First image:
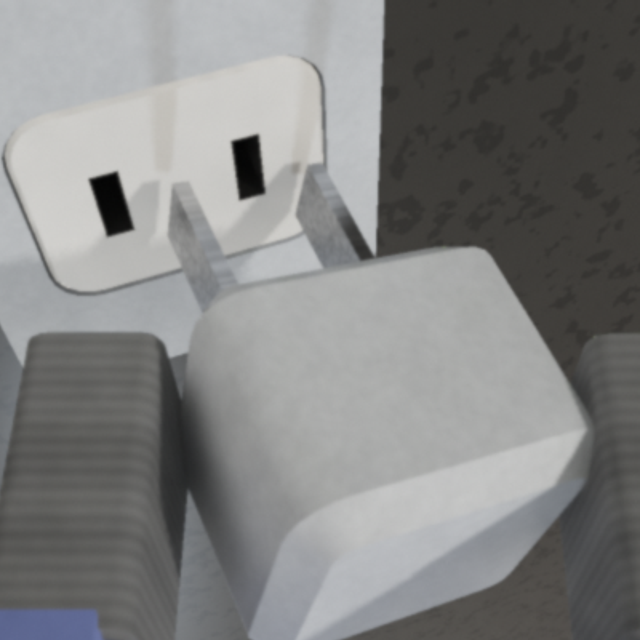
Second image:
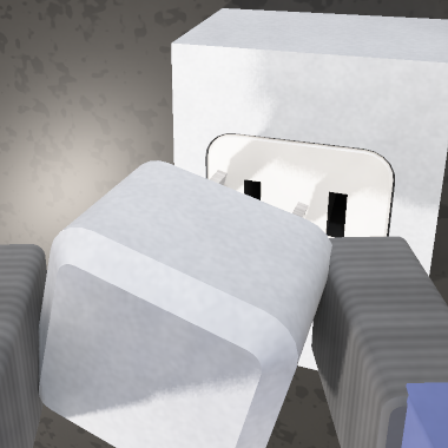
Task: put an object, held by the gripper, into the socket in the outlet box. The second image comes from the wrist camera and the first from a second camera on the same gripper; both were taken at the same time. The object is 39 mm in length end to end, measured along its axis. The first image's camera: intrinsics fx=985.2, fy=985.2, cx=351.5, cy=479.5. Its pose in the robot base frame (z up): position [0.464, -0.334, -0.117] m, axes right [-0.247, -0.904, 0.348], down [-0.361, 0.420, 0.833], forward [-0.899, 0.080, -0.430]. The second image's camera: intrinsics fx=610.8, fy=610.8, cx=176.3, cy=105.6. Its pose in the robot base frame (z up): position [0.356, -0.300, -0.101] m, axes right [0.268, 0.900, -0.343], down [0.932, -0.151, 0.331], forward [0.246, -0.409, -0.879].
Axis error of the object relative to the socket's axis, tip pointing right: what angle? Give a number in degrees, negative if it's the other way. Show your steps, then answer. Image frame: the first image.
Tip at (243, 195)
30 mm back along its center line: (380, 468)
If it were straight, that would be at (359, 469)
The difference has a component of 21.1 px right
At about 12.77 px/mm, that's 21.1 / 12.77 = 1.7 mm
Its tail end leans asin(1.7 / 30) = 3° that way, so its tip points left
So: -3
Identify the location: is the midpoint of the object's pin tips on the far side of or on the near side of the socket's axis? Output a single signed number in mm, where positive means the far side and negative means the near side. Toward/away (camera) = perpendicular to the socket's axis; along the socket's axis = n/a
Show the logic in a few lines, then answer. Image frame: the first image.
The first image: tip at (243, 195), socket at (181, 186)
The second image: tip at (257, 203), socket at (293, 208)
Let g be the gap along the axis, d the offset away from the first image's camera, and s the offset to the right in the first image
s ≈ 4.9 mm
In the first image it looks 2.6 mm out along the axis: 0.72 g + 0.7 d - 0.03 s = 2.6
In the second image it looks 1.2 mm out along the axis: 0.51 g - 0.79 d + 0.35 s = 1.2
Solving: g = 2.0 mm, d = 1.9 mm
So: +1.9
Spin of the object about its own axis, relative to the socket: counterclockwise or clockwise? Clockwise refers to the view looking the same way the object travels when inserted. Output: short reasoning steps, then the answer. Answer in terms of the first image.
Across its tip, its midline runs from (168, 207) to (313, 185)
Matched to the socket, that would run from (168, 220) to (315, 172)
So it's rolled about 13° clockwise
So: clockwise
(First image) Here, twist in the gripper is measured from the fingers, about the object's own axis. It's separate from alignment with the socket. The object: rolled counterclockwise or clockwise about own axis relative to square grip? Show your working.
Across its tip, its midline runs from (168, 207) to (313, 185)
Square in the fingers, that would run from (169, 221) to (315, 171)
So it's rolled about 14° clockwise
So: clockwise
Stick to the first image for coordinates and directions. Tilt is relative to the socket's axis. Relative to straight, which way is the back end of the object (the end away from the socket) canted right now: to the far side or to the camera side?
Far side
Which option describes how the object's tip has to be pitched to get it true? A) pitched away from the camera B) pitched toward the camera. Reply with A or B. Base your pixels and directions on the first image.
A
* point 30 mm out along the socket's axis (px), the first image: (288, 462)
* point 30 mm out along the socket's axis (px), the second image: (244, 341)
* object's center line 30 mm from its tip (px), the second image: (177, 323)
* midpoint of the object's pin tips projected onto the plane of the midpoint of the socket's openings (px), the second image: (260, 197)
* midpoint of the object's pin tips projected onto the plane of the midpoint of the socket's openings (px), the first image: (236, 180)
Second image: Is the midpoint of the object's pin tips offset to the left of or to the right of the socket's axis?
left
